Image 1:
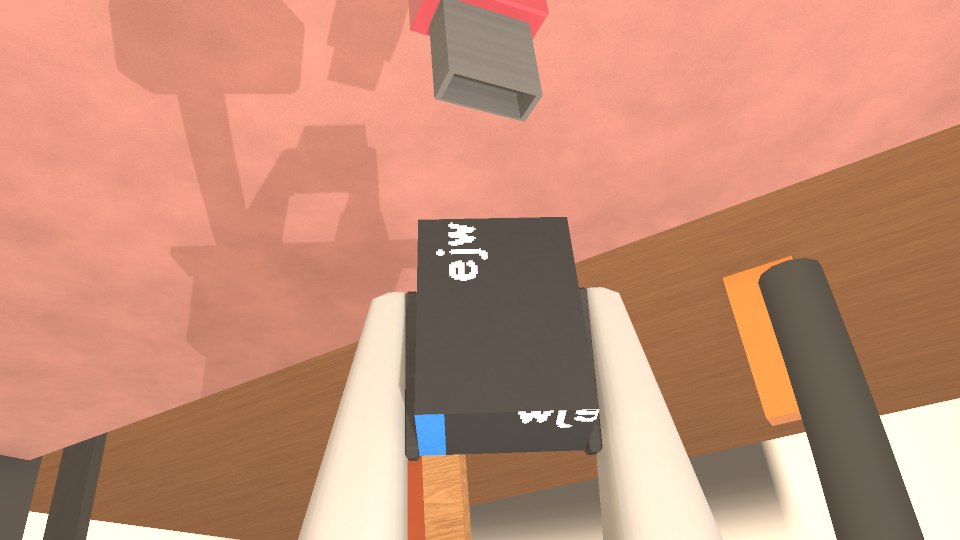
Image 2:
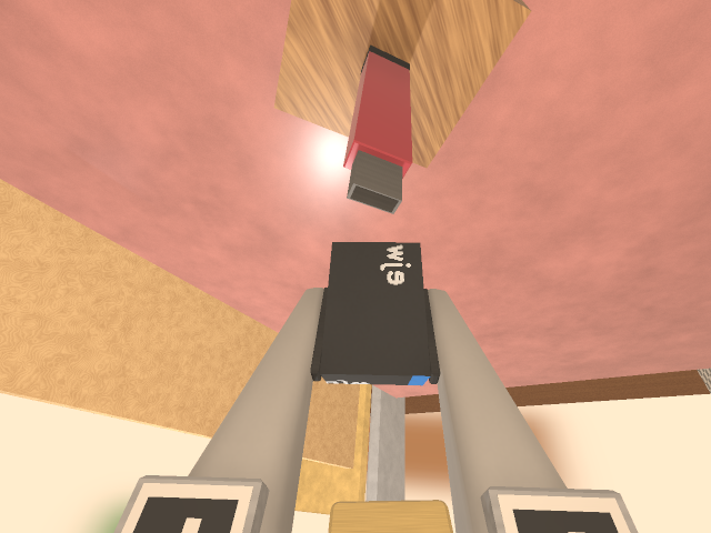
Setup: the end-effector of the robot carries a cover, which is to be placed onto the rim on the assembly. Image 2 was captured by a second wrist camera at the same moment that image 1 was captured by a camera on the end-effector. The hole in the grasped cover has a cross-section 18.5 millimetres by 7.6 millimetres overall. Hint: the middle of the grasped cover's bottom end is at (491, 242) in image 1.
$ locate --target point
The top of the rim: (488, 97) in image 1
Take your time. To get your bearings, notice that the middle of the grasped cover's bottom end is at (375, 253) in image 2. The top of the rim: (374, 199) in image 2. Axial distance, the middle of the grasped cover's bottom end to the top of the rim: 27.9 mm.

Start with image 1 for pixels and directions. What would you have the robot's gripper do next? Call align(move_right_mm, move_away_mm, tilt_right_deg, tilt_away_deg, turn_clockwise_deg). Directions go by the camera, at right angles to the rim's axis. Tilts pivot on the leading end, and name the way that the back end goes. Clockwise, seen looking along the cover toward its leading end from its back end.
align(2.5, -4.4, 2, 8, 22)
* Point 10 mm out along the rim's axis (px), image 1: (494, 139)
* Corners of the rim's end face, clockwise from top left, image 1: (449, 70), (542, 95), (524, 121), (434, 99)
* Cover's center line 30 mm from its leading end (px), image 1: (503, 409)
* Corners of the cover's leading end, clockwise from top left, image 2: (332, 241), (420, 241), (415, 264), (336, 263)
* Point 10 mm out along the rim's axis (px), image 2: (372, 219)
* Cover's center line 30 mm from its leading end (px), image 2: (374, 364)
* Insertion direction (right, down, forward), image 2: [0.07, -0.78, 0.62]
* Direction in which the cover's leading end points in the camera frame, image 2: [0.02, -0.86, 0.51]
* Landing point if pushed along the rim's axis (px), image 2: (380, 189)
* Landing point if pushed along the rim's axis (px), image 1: (477, 116)
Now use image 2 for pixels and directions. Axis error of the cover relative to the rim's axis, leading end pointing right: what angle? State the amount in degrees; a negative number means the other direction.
-3
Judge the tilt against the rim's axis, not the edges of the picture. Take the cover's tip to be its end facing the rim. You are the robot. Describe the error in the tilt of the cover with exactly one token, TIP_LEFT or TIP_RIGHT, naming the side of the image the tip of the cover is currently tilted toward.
TIP_LEFT
